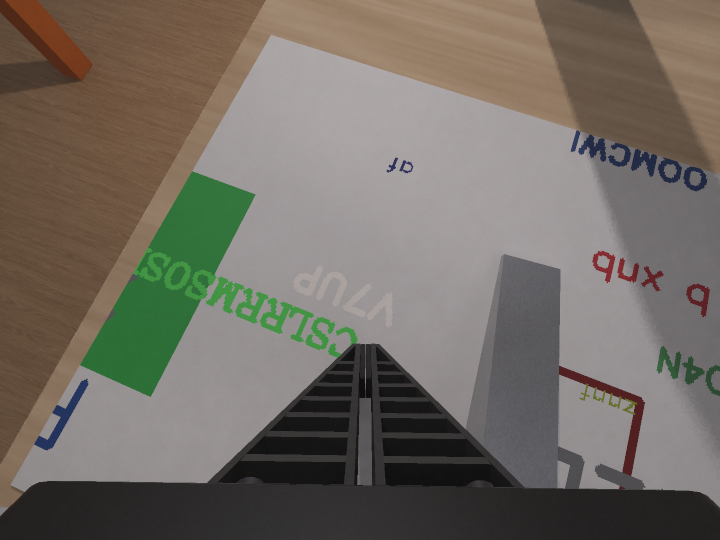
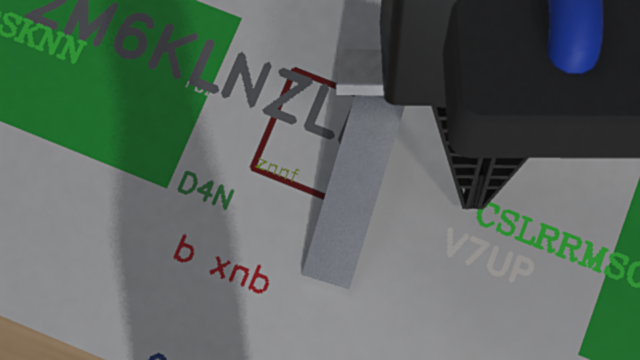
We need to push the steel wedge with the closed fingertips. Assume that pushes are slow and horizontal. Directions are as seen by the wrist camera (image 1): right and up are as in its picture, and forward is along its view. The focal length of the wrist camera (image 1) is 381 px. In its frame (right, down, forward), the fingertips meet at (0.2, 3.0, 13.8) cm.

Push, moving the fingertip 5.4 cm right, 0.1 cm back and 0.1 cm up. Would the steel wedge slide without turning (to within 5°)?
No.

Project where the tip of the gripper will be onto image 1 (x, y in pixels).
(515, 351)

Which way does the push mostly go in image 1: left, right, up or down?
right

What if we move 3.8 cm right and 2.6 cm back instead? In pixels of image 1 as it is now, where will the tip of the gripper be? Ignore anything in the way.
(497, 372)

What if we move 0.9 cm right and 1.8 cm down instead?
(390, 402)

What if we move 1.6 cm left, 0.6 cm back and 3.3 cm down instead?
(320, 452)

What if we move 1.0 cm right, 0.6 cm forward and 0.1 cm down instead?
(391, 352)

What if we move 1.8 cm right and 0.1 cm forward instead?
(414, 352)
